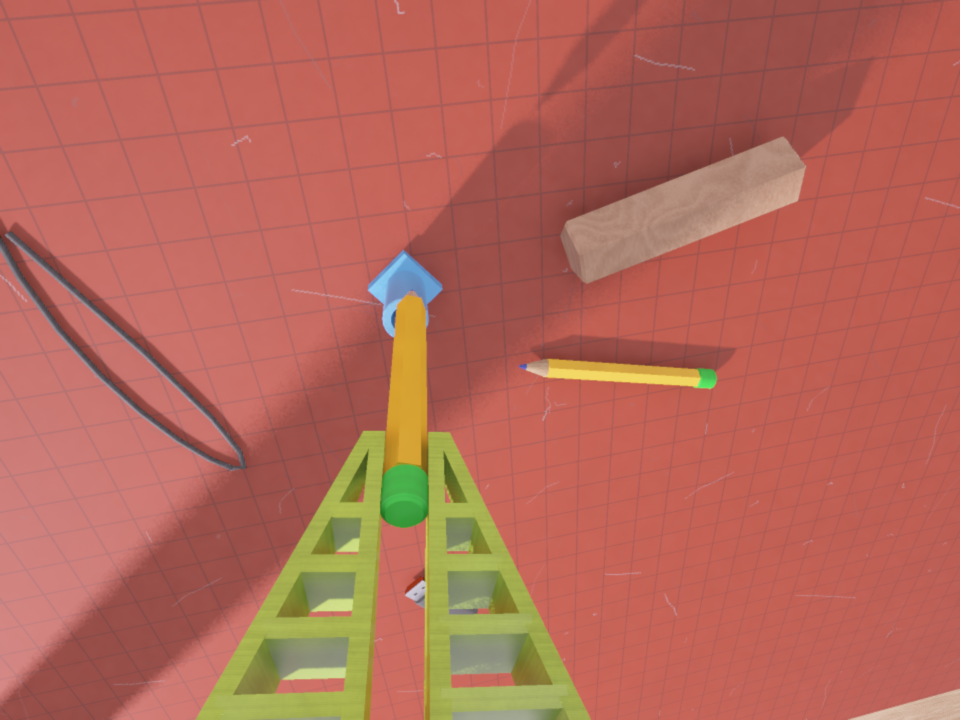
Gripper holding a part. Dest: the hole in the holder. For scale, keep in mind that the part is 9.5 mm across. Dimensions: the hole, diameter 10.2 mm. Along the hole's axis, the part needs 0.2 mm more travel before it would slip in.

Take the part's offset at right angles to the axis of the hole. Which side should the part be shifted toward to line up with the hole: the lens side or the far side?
the far side
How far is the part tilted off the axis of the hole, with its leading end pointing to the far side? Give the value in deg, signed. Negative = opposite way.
-7
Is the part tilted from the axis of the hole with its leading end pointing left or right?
right
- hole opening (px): [405, 319]
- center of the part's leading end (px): [412, 290]
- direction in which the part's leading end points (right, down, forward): [-0.08, -0.53, 0.84]
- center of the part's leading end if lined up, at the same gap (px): [405, 320]
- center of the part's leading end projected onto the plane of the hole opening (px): [412, 290]
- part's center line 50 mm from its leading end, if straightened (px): [414, 351]
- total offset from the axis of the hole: 11.0 mm
